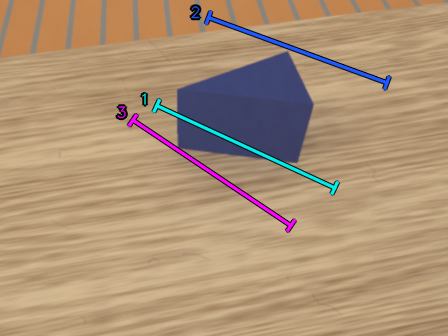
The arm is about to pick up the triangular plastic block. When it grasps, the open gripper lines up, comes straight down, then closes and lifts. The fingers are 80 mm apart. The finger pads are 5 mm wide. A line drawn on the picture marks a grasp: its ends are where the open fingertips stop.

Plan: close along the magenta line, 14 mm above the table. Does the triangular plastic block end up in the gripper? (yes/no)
no
